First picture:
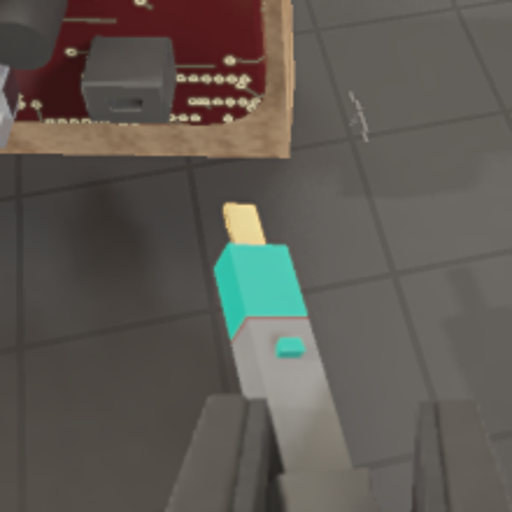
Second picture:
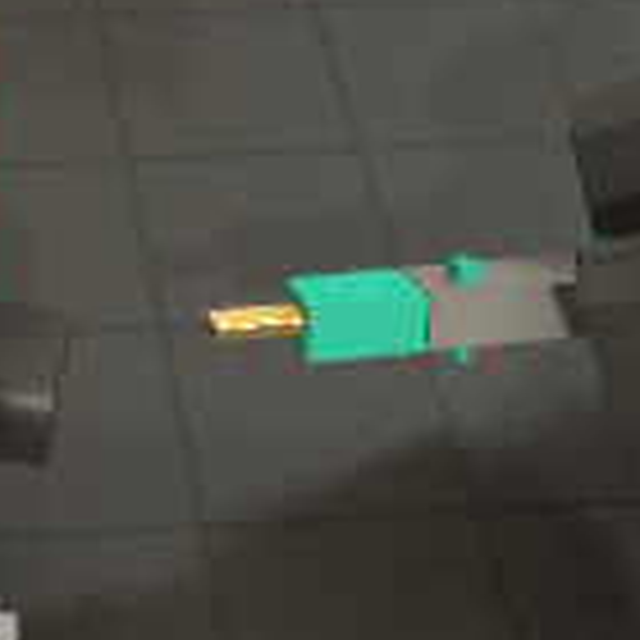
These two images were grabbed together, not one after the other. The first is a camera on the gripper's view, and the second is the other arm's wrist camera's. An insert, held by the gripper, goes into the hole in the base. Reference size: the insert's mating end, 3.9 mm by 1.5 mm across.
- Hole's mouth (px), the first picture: (125, 105)
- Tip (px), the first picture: (237, 208)
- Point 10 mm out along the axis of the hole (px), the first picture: (109, 172)
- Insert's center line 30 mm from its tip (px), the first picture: (303, 456)
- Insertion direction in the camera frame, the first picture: [0.02, -0.73, 0.68]
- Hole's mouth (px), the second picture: (59, 389)
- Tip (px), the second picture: (212, 328)
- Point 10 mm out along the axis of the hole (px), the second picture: (197, 407)
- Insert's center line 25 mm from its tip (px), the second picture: (520, 299)
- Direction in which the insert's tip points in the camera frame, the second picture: [-0.99, 0.10, -0.07]
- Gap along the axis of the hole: 11 mm
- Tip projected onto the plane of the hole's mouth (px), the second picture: (78, 311)
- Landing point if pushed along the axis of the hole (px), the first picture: (245, 137)

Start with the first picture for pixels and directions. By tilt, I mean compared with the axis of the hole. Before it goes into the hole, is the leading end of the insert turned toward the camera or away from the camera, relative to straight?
away

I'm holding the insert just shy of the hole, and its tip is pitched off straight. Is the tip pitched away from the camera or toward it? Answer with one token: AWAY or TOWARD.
AWAY

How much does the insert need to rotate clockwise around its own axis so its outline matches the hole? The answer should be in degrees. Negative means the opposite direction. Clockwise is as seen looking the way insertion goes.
-25.5

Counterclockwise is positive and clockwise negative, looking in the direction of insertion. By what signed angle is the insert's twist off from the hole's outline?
-25.5°

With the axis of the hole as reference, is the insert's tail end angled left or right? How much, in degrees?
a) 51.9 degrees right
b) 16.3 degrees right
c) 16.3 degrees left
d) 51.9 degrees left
b

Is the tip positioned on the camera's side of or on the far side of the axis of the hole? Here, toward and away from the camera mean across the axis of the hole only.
Far side

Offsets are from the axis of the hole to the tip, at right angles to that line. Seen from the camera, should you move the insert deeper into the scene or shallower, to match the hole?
Shallower

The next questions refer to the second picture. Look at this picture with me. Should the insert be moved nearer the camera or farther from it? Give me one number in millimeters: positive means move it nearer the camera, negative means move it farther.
+14 mm

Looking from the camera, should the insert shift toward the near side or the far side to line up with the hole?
Near side
